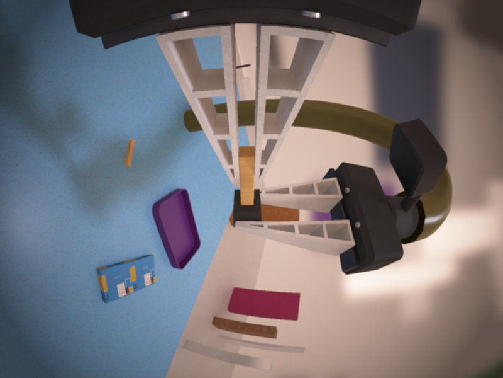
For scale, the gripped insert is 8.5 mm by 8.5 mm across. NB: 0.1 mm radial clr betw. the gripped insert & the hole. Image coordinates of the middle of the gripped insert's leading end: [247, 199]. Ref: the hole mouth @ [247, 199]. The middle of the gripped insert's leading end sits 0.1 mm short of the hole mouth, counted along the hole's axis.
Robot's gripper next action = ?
It's lined up and straight, so slide it straight in.
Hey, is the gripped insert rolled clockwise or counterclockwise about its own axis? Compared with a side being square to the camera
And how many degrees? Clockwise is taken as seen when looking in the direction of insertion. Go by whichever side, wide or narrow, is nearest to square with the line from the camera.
0 degrees
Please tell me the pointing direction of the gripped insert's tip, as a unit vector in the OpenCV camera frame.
[0.00, 0.58, 0.81]
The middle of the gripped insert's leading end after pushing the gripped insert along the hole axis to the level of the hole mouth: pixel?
[247, 199]
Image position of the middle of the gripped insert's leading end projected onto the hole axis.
[247, 199]
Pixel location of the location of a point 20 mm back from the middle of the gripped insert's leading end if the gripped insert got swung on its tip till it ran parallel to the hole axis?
[246, 182]
